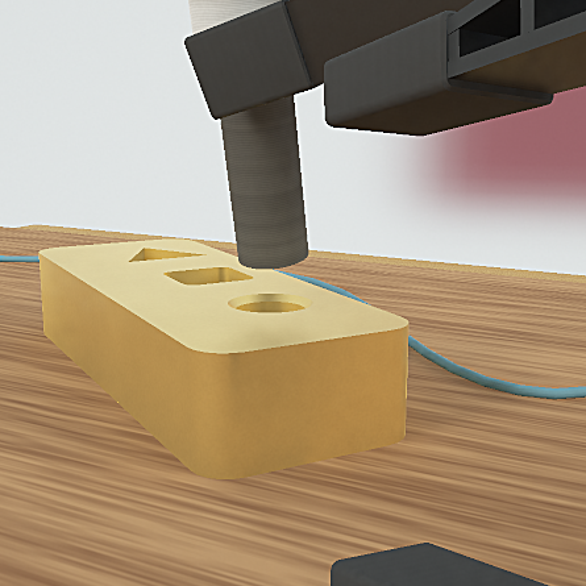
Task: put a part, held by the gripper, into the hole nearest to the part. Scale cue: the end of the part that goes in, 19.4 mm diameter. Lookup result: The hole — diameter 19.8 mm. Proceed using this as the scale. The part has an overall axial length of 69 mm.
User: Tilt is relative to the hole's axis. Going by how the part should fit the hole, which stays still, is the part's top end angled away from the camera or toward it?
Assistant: The top end is angled 11 degrees toward the camera.
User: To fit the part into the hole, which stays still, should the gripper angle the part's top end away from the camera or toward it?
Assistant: Angle the top end 11 degrees away from the camera.
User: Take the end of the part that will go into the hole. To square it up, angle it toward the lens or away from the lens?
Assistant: Toward the lens
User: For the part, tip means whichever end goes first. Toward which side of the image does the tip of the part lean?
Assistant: Right
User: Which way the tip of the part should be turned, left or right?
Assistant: It should be turned to the left.
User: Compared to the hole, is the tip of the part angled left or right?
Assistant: Right.
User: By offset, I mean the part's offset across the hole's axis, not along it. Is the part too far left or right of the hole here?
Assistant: right
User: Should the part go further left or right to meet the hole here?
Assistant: left
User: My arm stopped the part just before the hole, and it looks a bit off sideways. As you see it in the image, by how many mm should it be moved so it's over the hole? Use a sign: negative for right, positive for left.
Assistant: +1.0 mm
